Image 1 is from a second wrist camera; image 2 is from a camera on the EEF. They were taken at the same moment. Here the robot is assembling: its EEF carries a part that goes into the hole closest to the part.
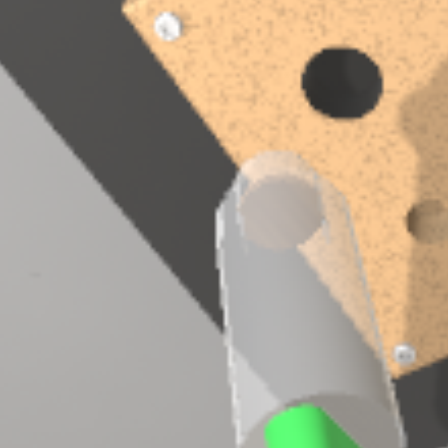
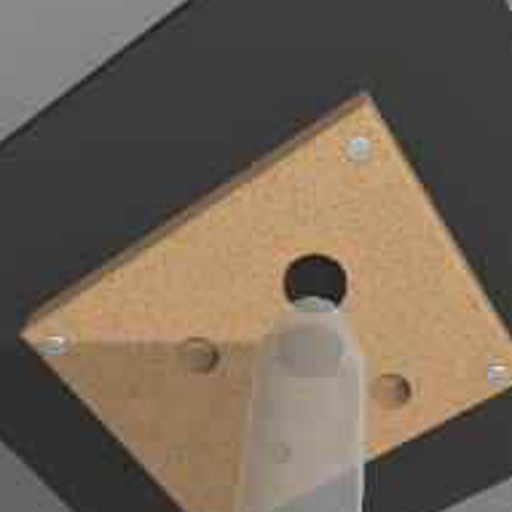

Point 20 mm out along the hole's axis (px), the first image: x=331, y=146
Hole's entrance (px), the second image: x=315, y=284

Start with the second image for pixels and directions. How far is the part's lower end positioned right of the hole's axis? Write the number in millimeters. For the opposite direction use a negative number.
0

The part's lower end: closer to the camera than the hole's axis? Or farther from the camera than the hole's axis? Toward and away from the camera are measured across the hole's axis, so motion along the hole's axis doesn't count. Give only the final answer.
Closer

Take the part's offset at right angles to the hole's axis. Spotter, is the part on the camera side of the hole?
Yes
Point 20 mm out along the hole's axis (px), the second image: x=314, y=330
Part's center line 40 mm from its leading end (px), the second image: x=299, y=500

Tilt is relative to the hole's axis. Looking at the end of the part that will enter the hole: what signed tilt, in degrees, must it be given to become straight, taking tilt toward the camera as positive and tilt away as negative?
-13°

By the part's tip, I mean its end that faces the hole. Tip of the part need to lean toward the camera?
No
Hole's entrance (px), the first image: x=342, y=84
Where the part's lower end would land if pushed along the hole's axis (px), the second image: x=314, y=252
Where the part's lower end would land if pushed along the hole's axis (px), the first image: x=300, y=81
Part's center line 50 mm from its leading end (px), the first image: x=320, y=438
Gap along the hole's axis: 31 mm
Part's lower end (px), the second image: x=313, y=323
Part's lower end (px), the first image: x=275, y=182
